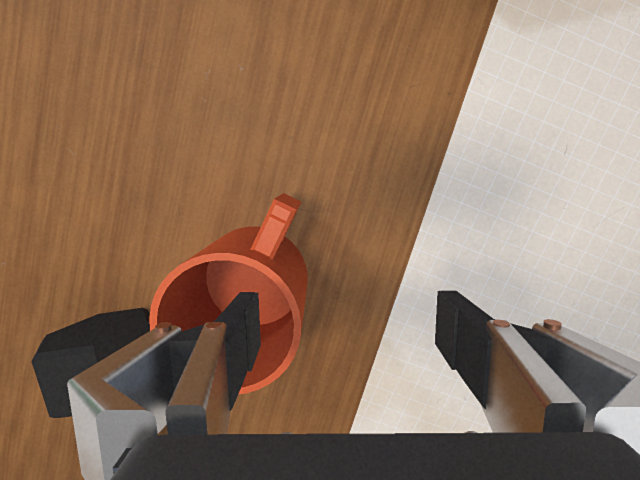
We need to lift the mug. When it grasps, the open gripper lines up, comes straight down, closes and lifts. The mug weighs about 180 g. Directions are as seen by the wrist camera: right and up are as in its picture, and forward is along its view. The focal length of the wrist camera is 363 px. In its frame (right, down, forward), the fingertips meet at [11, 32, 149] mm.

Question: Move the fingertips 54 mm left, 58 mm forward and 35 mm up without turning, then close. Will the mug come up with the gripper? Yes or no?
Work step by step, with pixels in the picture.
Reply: Open fingertips: [181, 235] and [307, 233]
Their height above the table: 38 mm
Way in: clear.
The fingers overlap it by 42 mm from their tips.
Width at the pads: 54 mm
Once gripped, the pads press on it head-on.
Weight: about 180 g
Center of mass: [249, 285], 28 mm horizontally from the middle of where it's gripped
The pads can hold that.
Answer: Yes

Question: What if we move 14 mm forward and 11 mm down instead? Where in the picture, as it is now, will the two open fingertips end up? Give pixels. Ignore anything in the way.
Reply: [264, 336] and [425, 335]

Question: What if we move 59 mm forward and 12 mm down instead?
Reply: [276, 318] and [402, 317]

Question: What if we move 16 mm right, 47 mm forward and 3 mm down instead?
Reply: [304, 306] and [438, 305]

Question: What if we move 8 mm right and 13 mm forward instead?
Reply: [283, 312] and [445, 311]
